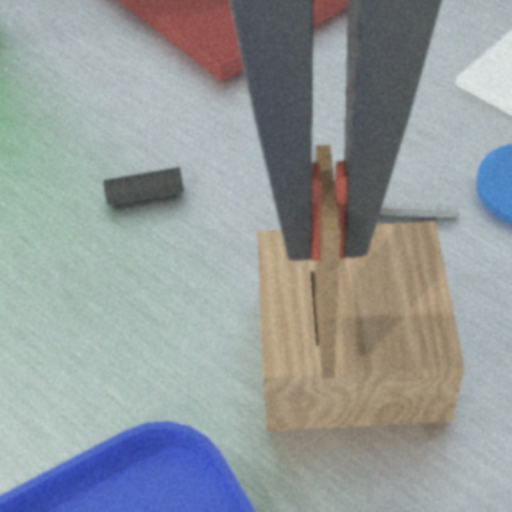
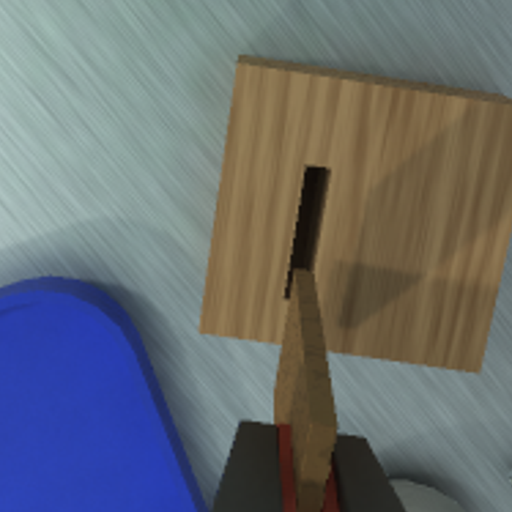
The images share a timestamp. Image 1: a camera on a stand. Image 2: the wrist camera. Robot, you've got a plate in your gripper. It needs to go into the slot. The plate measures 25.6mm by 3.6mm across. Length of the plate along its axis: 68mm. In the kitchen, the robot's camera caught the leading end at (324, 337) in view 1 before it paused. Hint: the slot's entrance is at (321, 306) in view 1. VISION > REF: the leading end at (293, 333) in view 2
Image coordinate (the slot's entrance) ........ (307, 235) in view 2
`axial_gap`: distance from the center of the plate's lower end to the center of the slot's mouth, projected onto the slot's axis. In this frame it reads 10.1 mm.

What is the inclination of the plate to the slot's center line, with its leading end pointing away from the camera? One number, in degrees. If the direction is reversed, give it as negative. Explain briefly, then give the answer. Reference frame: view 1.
Leading end at (324, 337)
50 mm back along its center line: (326, 233)
If it were straight, that would be at (326, 225)
The difference has a component of 8.2 px towards the camera
At about 3.22 px/mm, that's 8.2 / 3.22 = 2.5 mm
Its back end leans asin(2.5 / 50) = 3° that way, so its leading end points away from the camera
Answer: 3

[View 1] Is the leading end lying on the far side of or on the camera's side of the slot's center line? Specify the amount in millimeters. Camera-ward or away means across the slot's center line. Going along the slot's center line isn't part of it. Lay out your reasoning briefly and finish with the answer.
View 1: leading end at (324, 337), slot at (321, 306)
View 2: leading end at (293, 333), slot at (307, 235)
Let g be the gap along the axis, d the offset away from view 1's camera, and s the offset to the right in view 1
s ≈ 1.1 mm
In view 1 it looks -8.5 mm out along the axis: 0.56 g + 0.83 d = -8.5
In view 2 it looks 17.5 mm out along the axis: 0.22 g - 0.86 d + 0.45 s = 17.5
Solving: g = 10.2 mm, d = -17.2 mm
Answer: 17.2 mm to the camera's side

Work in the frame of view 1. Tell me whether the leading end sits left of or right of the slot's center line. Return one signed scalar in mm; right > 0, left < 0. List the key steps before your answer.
Leading end at (324, 337), slot at (321, 306)
Gap along the axis ≈ 10.1 mm
Pushed straight in, it lands at (324, 356)
Its miss has a component of 3.7 px right
Scale that way ≈ 3.4 px/mm
Offset = 3.7 / 3.4 = 1.1 mm
Answer: 1.1
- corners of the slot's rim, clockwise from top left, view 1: (309, 270), (326, 269), (333, 345), (316, 346)
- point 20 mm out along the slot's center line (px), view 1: (321, 266)
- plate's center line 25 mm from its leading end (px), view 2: (297, 384)
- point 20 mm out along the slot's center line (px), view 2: (312, 258)
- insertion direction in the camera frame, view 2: [0.01, -0.28, 0.96]
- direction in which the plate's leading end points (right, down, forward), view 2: [0.02, -0.32, 0.95]
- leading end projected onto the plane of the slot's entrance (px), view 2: (291, 318)

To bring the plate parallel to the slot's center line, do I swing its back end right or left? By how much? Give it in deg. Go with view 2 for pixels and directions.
1° right

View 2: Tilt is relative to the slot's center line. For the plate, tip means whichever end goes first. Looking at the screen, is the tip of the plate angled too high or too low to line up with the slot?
Too high

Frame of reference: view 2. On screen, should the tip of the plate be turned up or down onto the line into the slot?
down
